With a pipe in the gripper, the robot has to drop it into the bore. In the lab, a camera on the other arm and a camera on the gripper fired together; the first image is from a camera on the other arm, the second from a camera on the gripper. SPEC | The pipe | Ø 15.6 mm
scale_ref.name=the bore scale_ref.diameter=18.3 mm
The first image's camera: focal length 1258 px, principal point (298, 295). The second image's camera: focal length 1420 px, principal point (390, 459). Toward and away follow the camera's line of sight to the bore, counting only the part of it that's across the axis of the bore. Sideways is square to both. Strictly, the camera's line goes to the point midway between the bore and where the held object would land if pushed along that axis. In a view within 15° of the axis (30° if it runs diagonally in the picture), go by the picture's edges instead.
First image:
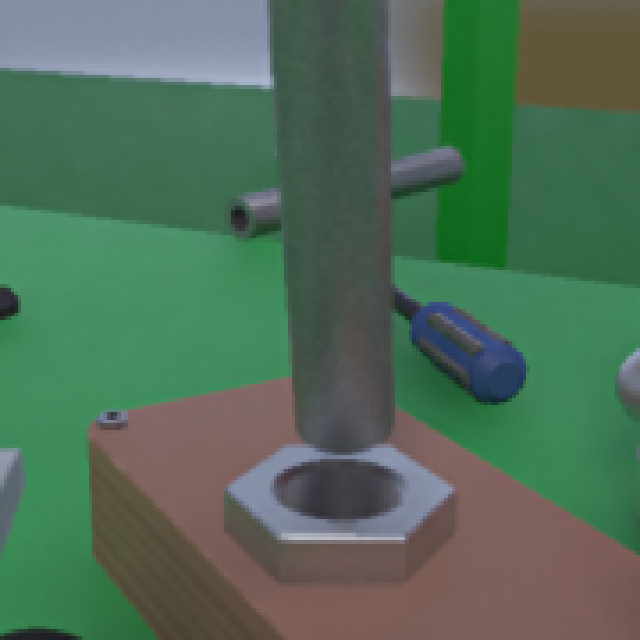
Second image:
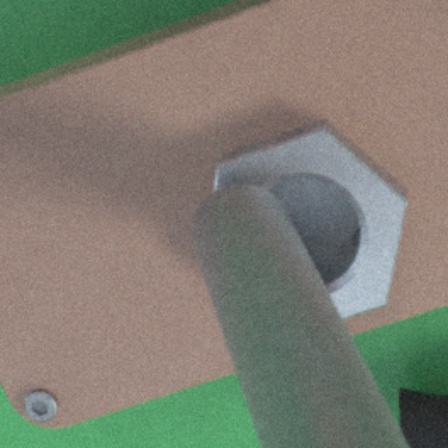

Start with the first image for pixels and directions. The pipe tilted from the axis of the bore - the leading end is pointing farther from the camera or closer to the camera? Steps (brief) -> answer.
If it were straight, the pipe would be seen about 67° from end-on
It's seen about 50° from end-on
Its tail end leans 67 - 50 = 17° closer to the camera, so its leading end points farther from the camera
So: farther

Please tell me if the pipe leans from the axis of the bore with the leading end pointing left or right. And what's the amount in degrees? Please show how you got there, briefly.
Leading end at (344, 421)
50 mm back along its center line: (333, 133)
If it were straight, that would be at (347, 102)
The difference has a component of 14.1 px left
At about 7.18 px/mm, that's 14.1 / 7.18 = 2.0 mm
Its tail end leans asin(2.0 / 50) = 2° that way, so its leading end points right
So: 2 degrees right

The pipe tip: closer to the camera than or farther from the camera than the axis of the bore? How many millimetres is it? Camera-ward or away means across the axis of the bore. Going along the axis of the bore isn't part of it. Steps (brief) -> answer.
The first image: leading end at (344, 421), bore at (340, 487)
The second image: leading end at (240, 232), bore at (303, 236)
Let g be the gap along the axis, d the offset away from the first image's camera, and s the offset to the right in the first image
s ≈ 0.5 mm
In the first image it looks 10.2 mm out along the axis: 0.9 g + 0.44 d = 10.2
In the second image it looks -9.6 mm across the axis (right is positive): -1.0 d - 0.08 s = -9.6
Solving: g = 6.7 mm, d = 9.6 mm
So: 9.6 mm farther
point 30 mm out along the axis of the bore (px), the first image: (342, 298)
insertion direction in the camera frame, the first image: [0.00, 0.95, 0.30]
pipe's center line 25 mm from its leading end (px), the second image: (267, 295)
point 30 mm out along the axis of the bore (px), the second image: (287, 294)
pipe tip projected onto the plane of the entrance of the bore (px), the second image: (245, 220)
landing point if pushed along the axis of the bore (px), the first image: (343, 460)
